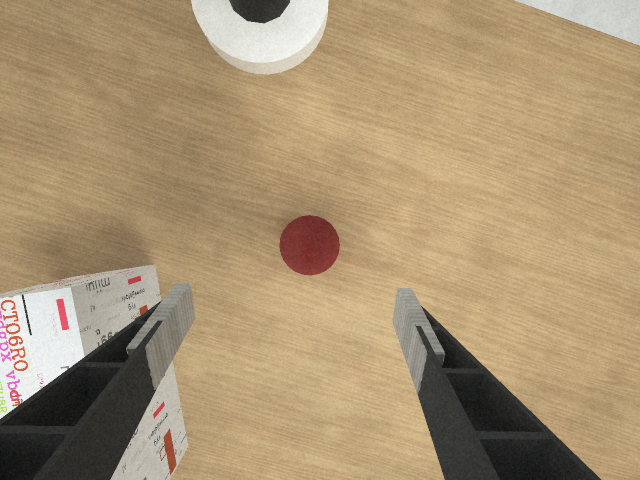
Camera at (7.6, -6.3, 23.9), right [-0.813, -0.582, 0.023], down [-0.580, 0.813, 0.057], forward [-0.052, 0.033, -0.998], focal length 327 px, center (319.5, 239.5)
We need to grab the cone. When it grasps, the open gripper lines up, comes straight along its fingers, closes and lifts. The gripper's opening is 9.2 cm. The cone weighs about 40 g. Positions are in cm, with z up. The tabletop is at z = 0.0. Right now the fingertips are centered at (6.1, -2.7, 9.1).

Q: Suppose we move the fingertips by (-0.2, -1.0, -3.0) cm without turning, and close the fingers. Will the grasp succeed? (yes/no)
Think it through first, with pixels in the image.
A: Open fingertips: (227, 275) and (394, 279)
Their height above the table: 6.0 cm
Way in: clear.
The fingers overlap it by 0.1 cm from their tips.
They only catch its edge, so the first finger pushes it aside.
Answer: no

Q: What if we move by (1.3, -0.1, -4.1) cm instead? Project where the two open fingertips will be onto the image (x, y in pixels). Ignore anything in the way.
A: (200, 269) and (359, 272)

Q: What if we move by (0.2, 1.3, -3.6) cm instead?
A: (200, 302) and (362, 306)
